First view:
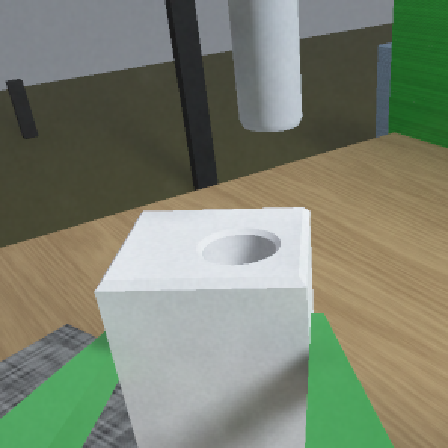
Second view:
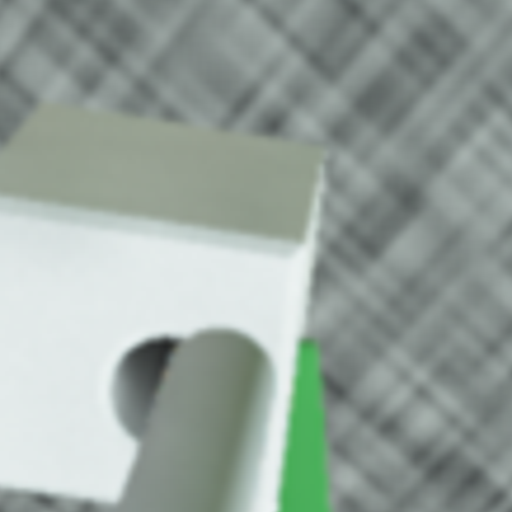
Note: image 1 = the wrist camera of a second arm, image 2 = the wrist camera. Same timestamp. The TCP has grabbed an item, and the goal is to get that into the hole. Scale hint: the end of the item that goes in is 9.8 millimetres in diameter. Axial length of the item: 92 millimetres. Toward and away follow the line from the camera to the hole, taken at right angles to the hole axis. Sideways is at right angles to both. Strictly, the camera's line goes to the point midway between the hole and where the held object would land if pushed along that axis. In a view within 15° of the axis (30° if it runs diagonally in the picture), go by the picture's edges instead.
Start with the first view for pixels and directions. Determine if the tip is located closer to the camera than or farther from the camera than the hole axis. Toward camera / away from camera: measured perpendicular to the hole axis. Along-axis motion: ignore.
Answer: Farther
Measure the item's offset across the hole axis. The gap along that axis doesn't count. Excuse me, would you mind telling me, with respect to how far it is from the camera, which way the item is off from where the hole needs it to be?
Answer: Too far from the camera
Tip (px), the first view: (271, 123)
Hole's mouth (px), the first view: (238, 245)
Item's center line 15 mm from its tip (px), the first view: (263, 13)
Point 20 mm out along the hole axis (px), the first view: (224, 115)
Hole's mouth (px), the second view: (169, 398)
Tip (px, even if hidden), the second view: (223, 378)
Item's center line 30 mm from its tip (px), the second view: (185, 508)
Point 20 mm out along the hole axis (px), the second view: (143, 474)
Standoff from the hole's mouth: 16.5 mm
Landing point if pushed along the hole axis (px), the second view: (239, 322)
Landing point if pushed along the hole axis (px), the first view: (278, 223)
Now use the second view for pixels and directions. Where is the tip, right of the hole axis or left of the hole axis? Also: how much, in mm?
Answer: Right, 4.1 mm
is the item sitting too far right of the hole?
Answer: yes
